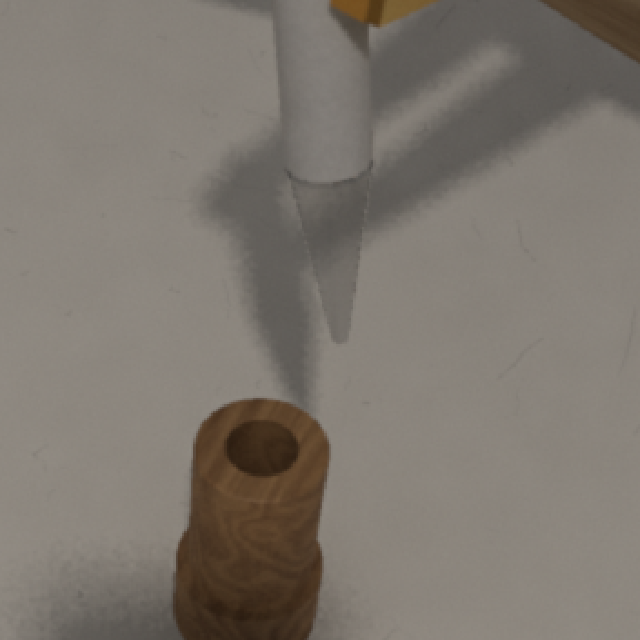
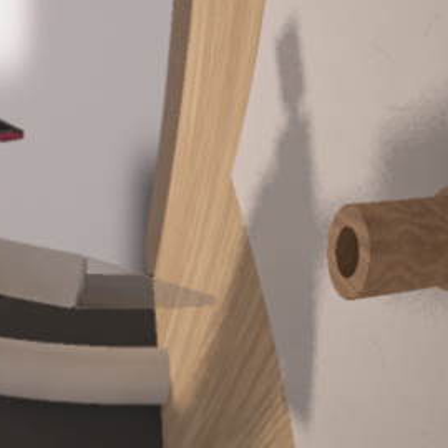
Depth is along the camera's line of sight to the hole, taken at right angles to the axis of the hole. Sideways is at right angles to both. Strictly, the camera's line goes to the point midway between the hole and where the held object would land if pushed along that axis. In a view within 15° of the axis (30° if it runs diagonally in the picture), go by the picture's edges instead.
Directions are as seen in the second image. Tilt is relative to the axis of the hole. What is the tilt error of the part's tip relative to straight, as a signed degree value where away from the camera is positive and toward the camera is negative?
+8.0°
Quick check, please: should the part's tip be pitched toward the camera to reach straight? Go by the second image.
Yes
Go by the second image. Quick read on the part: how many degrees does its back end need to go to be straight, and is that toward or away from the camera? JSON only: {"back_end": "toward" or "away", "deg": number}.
{"back_end": "away", "deg": 8.0}
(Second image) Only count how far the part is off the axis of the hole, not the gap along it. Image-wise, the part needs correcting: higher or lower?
Higher
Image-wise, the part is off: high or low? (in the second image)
Low
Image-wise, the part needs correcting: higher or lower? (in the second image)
Higher
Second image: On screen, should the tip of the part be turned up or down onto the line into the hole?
up
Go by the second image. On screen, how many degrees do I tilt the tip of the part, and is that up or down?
8.0°, up
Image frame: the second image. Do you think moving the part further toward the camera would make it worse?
No
